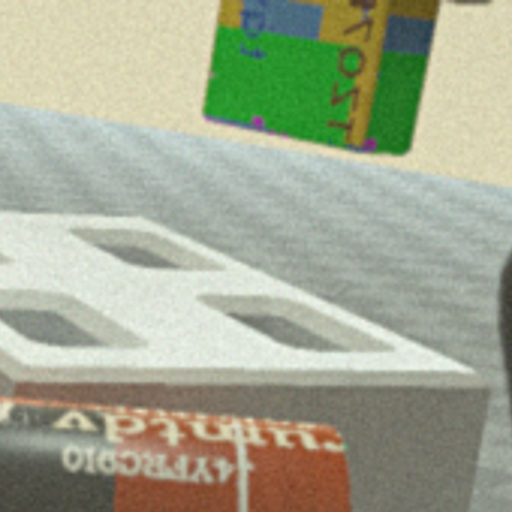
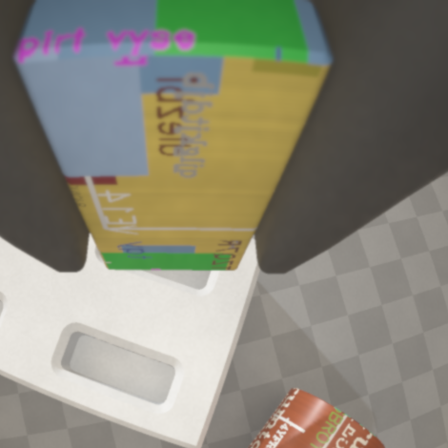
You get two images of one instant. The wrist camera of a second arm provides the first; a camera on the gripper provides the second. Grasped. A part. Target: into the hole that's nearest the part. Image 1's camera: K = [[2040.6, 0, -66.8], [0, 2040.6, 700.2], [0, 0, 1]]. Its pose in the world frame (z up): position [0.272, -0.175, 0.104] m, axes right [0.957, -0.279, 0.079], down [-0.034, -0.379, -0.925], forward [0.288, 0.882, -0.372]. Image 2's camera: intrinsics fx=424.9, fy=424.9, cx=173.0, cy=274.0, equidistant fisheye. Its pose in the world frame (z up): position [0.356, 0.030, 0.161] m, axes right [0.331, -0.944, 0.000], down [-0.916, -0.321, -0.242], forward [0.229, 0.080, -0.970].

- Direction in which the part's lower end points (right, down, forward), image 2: [-0.01, 0.29, 0.96]
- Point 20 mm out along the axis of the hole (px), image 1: (316, 149)
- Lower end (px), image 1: (301, 138)

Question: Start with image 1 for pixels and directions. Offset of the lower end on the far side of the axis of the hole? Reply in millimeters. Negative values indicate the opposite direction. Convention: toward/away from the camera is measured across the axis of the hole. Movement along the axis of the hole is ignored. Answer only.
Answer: -6.7

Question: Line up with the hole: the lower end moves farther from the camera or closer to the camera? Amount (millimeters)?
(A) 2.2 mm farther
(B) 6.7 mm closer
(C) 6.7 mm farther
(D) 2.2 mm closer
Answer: C
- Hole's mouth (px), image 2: (158, 253)
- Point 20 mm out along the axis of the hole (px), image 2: (155, 224)

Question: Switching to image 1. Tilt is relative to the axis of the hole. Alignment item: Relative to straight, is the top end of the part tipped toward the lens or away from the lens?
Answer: The top end is tipped 2° away from the lens.

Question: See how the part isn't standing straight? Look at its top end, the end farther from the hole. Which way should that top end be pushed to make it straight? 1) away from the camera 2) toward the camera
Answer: 2

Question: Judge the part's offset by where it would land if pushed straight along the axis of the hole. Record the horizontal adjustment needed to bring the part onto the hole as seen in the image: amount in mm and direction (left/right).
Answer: 1.8 mm right

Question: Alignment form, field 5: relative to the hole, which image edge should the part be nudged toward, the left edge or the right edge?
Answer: Right edge
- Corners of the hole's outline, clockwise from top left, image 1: (204, 297), (280, 298), (385, 349), (303, 347)
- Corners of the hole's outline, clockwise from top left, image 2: (115, 218), (217, 252), (204, 290), (100, 254)
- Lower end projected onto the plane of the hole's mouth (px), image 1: (274, 330)
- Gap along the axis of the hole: 21.7 mm
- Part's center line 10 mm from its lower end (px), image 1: (318, 45)
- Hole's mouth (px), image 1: (291, 321)
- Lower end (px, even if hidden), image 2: (171, 250)

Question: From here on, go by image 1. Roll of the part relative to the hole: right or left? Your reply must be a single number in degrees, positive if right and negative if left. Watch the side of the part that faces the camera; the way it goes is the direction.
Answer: 19
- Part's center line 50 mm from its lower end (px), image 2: (173, 65)
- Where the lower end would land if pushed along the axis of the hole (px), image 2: (172, 276)
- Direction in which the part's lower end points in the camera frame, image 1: [-0.12, 0.93, 0.35]

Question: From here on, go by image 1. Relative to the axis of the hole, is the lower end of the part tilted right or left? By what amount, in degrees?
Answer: Left, 2 degrees
